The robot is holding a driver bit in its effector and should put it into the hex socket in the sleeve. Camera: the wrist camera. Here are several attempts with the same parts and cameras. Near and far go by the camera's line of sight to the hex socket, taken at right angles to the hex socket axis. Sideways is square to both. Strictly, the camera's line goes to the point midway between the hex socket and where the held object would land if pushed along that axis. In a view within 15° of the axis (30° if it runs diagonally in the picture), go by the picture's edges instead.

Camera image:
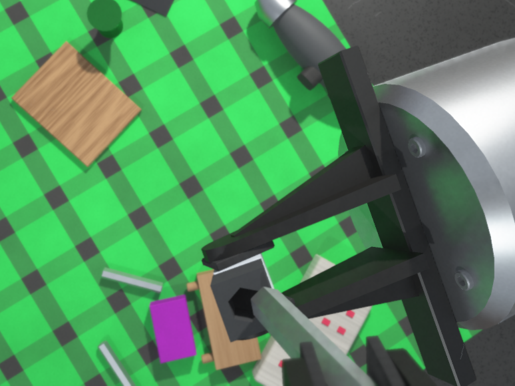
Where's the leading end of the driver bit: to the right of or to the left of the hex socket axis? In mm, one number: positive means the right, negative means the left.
3.9
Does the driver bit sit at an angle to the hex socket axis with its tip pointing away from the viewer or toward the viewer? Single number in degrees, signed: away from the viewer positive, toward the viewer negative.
-10
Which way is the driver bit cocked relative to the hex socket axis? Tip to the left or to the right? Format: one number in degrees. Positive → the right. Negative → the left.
-20
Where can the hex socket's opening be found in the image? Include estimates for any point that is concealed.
(246, 305)
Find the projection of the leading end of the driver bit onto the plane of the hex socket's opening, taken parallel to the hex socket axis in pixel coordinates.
(264, 298)
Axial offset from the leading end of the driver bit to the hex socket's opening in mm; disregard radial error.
2.4 mm

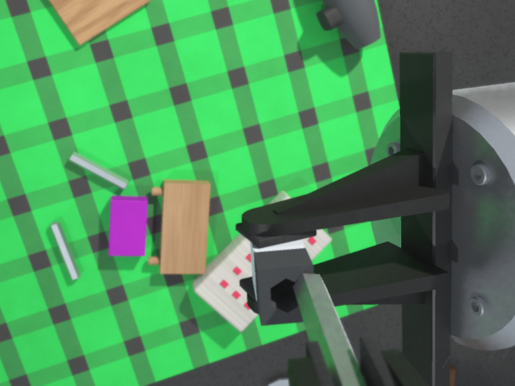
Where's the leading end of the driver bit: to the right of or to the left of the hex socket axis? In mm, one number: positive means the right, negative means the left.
5.0
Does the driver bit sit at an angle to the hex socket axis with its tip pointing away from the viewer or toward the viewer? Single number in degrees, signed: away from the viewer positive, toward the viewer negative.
-3
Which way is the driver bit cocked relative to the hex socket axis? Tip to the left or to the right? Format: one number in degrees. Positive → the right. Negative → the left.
1
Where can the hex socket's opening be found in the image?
(287, 295)
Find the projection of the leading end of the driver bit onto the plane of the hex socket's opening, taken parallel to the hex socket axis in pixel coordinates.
(309, 285)
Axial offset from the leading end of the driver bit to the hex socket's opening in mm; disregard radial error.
0.3 mm

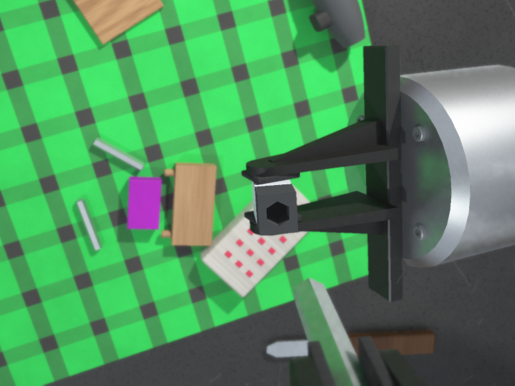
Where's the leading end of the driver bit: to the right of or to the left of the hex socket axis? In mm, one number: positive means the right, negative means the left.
0.0
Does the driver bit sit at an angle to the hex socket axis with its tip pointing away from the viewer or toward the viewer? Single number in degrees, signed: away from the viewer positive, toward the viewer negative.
0
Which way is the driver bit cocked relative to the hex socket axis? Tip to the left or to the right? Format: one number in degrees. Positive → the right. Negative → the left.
0
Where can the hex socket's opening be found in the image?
(278, 213)
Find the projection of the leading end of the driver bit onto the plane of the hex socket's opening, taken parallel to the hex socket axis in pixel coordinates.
(278, 213)
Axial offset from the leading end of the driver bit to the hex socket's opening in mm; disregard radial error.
52.6 mm

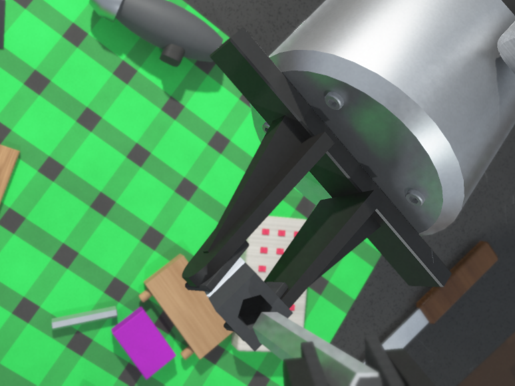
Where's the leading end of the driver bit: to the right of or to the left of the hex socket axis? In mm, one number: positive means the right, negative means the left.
1.5
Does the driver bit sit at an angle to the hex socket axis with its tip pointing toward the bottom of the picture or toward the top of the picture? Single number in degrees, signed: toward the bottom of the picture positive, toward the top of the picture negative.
5
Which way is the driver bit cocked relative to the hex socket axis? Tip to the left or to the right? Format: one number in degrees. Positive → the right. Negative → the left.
-6
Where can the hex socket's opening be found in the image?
(255, 312)
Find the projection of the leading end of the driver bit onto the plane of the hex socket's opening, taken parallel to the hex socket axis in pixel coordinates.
(262, 319)
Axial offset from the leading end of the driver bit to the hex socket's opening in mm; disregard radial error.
4.6 mm

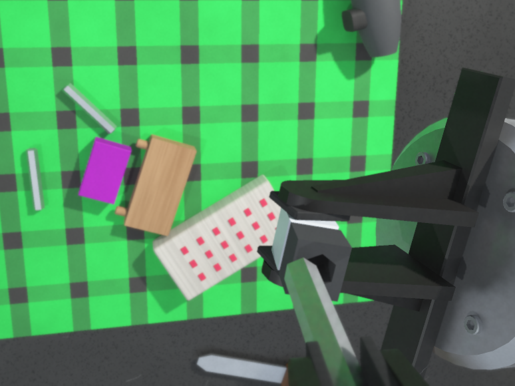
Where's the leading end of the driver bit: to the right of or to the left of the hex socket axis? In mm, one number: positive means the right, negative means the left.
-3.5
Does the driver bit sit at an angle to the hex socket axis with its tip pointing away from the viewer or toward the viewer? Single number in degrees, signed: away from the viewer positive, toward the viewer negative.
-8
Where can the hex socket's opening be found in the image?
(318, 270)
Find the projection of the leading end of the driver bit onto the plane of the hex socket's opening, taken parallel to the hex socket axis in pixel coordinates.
(297, 266)
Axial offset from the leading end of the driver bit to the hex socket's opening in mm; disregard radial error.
2.3 mm

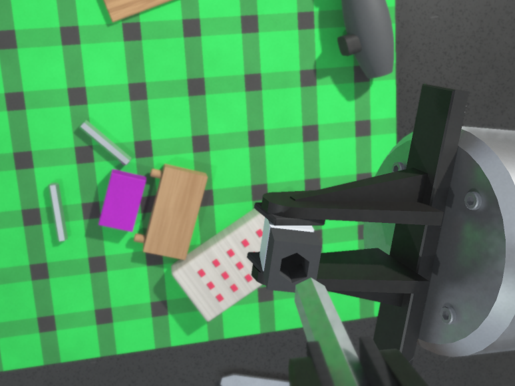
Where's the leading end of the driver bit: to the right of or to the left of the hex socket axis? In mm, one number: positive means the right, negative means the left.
1.2
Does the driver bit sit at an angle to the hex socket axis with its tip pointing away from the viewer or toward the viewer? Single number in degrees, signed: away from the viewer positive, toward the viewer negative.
0
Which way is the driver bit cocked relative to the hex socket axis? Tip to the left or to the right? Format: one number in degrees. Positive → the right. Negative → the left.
0
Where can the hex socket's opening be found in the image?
(294, 267)
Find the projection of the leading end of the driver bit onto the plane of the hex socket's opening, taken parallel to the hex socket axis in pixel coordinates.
(296, 258)
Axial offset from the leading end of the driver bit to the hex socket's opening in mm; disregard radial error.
18.5 mm

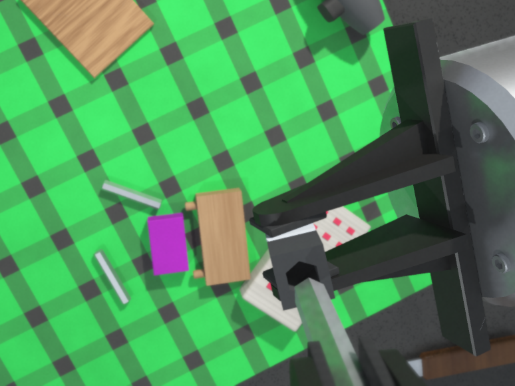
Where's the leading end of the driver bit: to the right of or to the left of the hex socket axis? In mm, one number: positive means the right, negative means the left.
0.2
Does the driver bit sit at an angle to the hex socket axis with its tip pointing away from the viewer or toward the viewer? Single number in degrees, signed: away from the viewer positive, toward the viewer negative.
-2
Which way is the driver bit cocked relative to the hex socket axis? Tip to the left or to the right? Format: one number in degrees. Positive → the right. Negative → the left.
-2
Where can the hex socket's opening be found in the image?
(303, 277)
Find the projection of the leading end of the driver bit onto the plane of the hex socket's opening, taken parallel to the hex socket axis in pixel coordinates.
(306, 284)
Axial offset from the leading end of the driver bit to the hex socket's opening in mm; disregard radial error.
4.2 mm

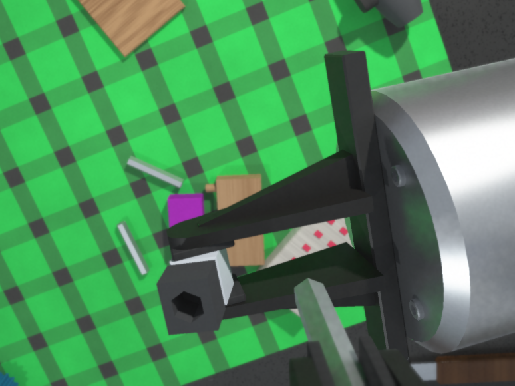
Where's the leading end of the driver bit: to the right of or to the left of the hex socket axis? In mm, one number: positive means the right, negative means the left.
24.2
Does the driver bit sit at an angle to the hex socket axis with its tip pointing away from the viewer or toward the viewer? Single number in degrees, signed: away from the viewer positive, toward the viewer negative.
5
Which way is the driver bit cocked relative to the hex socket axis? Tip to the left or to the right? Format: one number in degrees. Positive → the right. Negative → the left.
-10
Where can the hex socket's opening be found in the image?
(187, 307)
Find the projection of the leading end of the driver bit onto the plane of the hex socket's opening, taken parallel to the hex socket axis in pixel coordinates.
(309, 288)
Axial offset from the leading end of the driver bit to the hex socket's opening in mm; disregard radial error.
1.9 mm
